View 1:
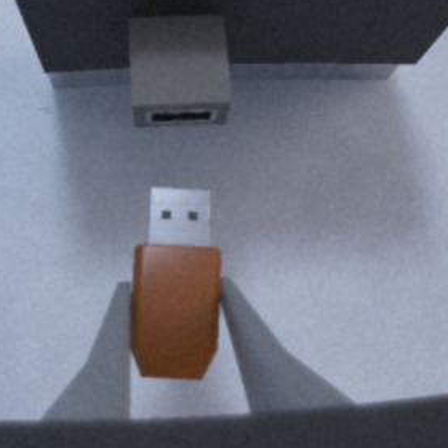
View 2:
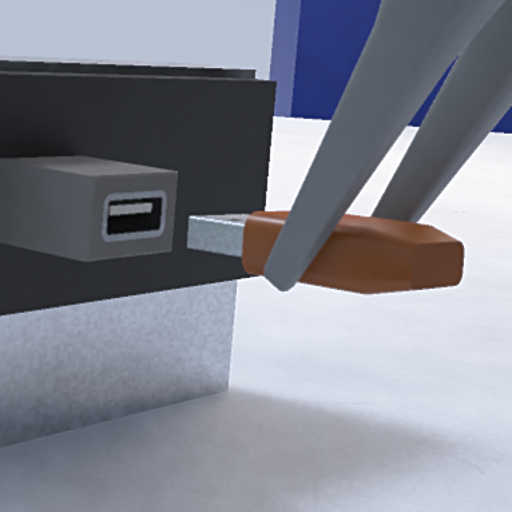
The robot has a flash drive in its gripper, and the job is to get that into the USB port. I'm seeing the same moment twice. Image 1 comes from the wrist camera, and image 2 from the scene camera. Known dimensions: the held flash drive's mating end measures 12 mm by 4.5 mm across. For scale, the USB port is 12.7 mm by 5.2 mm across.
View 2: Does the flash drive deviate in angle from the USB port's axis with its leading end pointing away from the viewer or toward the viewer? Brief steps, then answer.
If it were straight, the flash drive would be seen about 54° from end-on
It's seen about 49° from end-on
Its rear end leans 54 - 49 = 5° toward the viewer, so its leading end points away from the viewer
Final answer: away
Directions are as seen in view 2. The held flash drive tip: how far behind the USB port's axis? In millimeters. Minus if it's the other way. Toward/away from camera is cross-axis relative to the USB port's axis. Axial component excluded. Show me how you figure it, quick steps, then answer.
View 2: leading end at (215, 230), USB port at (134, 215)
View 1: leading end at (180, 190), USB port at (181, 116)
Let g be the gap along the axis, d the offset away from view 2's camera, and s the offset downward in view 2
s ≈ -0.1 mm
In view 2 it looks 11.7 mm out along the axis: 0.78 g + 0.63 d = 11.7
In view 1 it looks -1.2 mm across the axis (right is positive): 0.97 d - 0.23 s = -1.2
Solving: g = 16.0 mm, d = -1.3 mm
Final answer: -1.3
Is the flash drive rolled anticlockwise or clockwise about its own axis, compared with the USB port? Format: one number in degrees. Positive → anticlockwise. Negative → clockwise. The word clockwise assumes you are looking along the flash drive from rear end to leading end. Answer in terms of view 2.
-1
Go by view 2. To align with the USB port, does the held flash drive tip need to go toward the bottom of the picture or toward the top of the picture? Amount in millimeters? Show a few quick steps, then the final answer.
Leading end at (215, 230), USB port at (134, 215)
Gap along the axis ≈ 16.1 mm
Pushed straight in, it lands at (129, 214)
Its miss has a component of 0.4 px toward the top of the picture
Scale that way ≈ 6.67 px/mm
Offset = 0.4 / 6.67 = 0.1 mm
Final answer: 0.1 mm down
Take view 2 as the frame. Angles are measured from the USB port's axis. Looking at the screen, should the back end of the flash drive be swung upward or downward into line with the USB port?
downward
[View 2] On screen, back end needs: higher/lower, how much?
Lower, 2°
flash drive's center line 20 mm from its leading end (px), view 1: (175, 289)
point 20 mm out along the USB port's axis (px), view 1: (186, 209)
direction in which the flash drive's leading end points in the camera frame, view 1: [0.06, -0.97, 0.22]
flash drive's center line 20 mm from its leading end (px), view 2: (327, 247)
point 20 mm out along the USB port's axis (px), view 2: (242, 236)
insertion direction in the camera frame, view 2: [-0.77, -0.14, 0.62]
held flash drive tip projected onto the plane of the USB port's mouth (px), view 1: (175, 116)
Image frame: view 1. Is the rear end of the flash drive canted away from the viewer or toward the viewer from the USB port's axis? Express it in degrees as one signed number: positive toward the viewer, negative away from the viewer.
3
